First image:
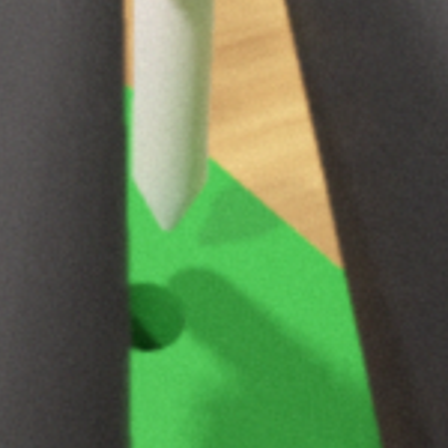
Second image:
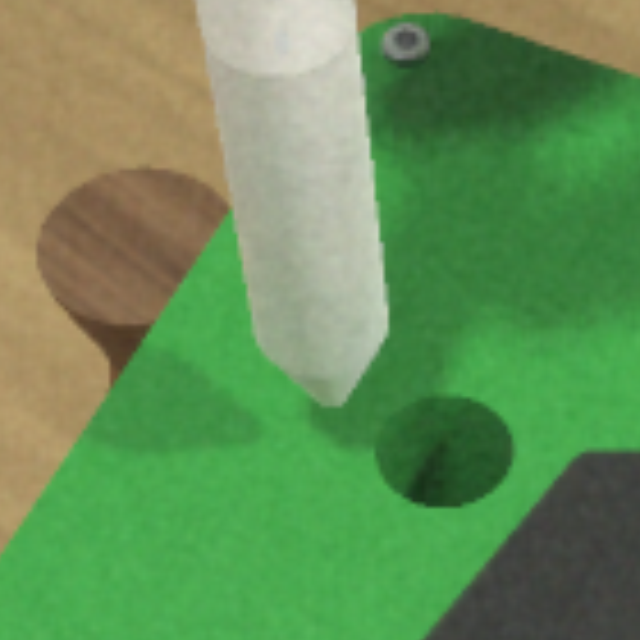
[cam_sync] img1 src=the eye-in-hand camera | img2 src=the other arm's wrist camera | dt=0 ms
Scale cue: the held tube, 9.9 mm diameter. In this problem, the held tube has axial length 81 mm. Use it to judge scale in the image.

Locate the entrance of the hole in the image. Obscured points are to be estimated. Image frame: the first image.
(144, 315)
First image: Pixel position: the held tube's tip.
(168, 223)
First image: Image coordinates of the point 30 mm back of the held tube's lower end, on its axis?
(173, 41)
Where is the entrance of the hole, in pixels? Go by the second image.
(444, 450)
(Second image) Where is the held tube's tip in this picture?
(331, 394)
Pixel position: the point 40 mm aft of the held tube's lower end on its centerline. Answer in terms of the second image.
(278, 23)
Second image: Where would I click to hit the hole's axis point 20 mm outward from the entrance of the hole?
(430, 291)
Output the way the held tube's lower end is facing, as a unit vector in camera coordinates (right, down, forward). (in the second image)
[-0.02, 0.51, 0.86]
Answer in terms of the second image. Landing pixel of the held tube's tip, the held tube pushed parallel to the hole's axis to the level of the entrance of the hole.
(340, 458)
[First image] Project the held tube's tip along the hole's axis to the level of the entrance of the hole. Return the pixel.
(167, 269)
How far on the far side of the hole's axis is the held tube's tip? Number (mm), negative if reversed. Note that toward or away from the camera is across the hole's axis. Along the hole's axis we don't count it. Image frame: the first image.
+7.7
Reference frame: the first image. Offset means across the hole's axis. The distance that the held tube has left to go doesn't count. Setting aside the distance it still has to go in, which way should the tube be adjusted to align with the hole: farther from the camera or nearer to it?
Nearer
